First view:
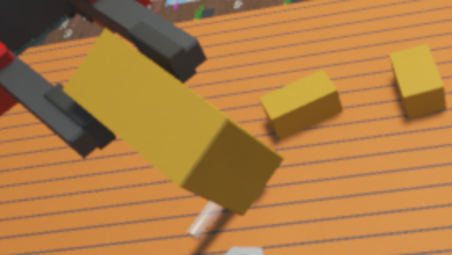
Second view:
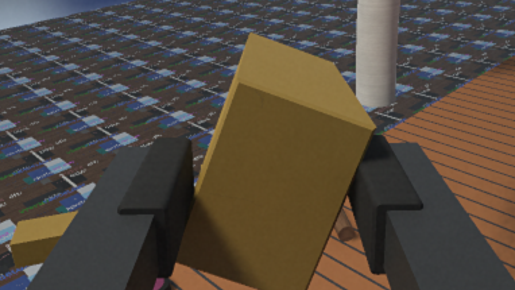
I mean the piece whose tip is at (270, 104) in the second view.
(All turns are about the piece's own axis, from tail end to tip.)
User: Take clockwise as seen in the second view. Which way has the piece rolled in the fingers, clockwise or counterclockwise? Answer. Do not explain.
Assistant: Clockwise
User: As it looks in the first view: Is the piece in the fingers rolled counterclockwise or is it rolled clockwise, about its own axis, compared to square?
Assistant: Counterclockwise
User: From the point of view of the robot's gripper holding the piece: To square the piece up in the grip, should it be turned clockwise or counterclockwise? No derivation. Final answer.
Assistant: Counterclockwise
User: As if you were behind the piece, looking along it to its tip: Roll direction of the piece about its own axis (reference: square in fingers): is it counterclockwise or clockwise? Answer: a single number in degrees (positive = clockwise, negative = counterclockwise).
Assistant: 21
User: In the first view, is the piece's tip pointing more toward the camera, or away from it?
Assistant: Toward
